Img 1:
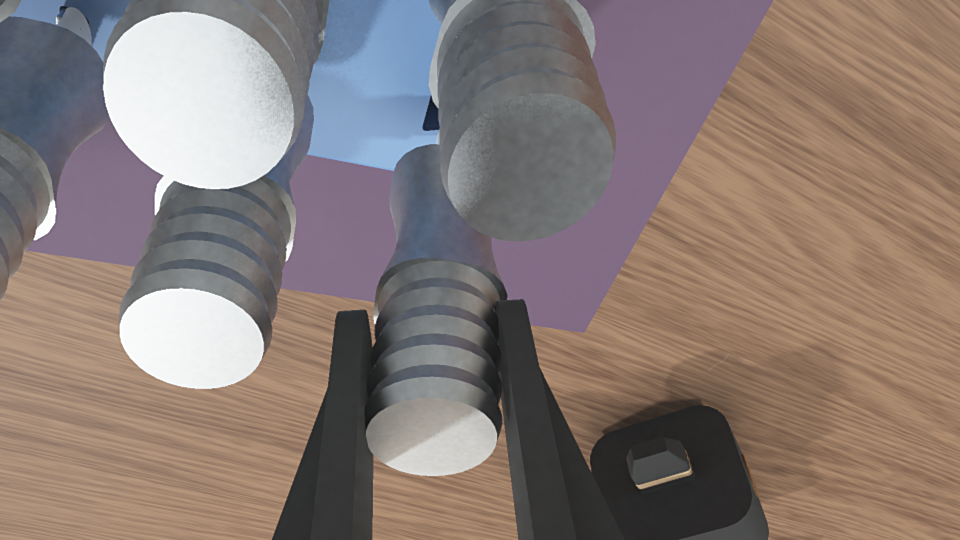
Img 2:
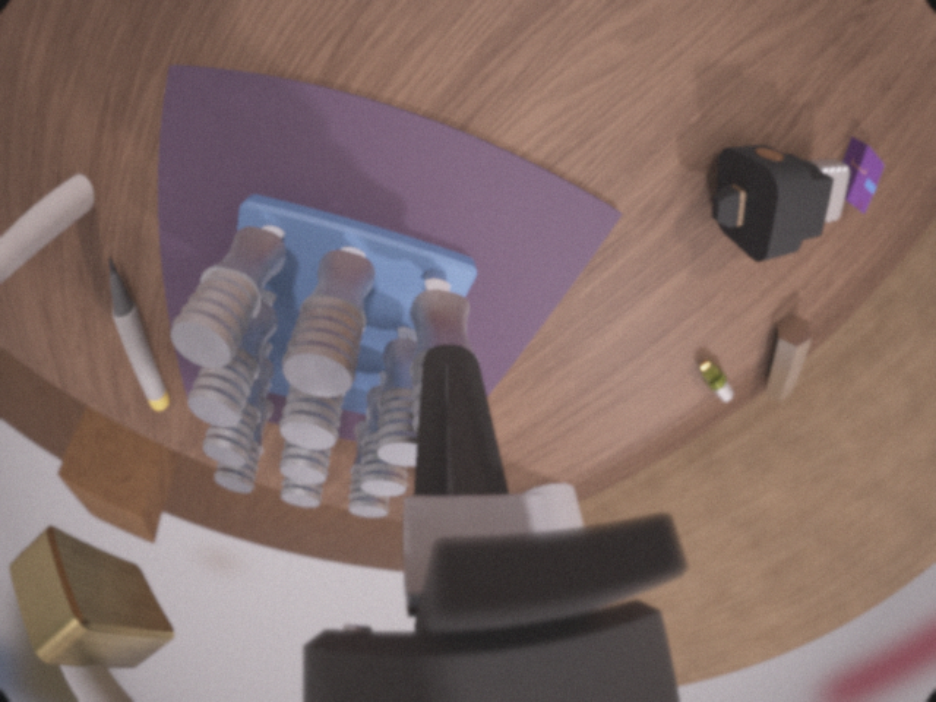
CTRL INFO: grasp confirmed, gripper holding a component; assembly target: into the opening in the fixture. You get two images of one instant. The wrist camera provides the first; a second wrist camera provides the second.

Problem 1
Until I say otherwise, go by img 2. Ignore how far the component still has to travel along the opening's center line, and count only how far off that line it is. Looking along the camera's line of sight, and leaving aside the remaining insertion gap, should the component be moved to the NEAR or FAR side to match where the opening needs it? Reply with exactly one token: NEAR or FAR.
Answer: FAR
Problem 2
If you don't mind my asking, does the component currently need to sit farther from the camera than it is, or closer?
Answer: farther
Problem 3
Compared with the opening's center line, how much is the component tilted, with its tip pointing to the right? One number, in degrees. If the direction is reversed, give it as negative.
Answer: -1
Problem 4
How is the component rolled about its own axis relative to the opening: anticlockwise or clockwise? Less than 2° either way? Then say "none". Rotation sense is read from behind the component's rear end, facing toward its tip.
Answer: Anticlockwise
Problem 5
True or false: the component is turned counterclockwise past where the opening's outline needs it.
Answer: True
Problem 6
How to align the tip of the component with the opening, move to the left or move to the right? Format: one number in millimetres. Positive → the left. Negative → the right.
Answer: 2
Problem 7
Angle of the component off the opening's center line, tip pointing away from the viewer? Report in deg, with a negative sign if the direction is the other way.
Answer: -4
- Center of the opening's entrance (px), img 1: [438, 111]
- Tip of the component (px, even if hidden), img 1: [451, 117]
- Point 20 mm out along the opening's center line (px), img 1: [440, 172]
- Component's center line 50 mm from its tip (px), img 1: [439, 308]
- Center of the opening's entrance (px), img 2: [432, 277]
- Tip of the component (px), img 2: [436, 273]
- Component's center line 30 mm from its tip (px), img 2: [440, 323]
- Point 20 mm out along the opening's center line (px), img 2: [433, 306]
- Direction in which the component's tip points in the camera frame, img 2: [-0.11, -0.76, 0.65]
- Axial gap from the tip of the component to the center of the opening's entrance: 0 mm
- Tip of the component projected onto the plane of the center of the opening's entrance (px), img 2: [436, 272]
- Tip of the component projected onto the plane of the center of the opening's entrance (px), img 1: [450, 116]
